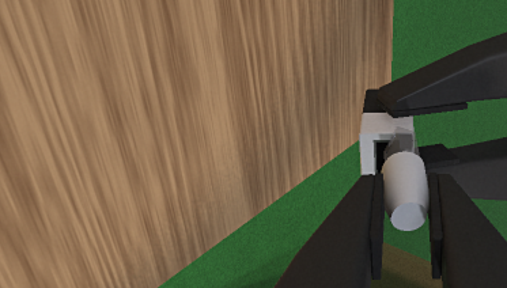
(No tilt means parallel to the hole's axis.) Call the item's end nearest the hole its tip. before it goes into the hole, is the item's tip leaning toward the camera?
yes
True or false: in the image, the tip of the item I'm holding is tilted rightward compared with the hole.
False
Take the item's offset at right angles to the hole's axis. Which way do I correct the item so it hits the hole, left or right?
left
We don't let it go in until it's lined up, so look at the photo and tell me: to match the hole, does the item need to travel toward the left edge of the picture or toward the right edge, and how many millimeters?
Toward the left edge, 4 mm
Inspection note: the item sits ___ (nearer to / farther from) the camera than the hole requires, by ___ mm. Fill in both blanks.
Nearer to, 7 mm
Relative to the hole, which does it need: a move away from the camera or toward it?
away
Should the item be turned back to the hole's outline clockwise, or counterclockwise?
counterclockwise
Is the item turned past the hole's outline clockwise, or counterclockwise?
clockwise
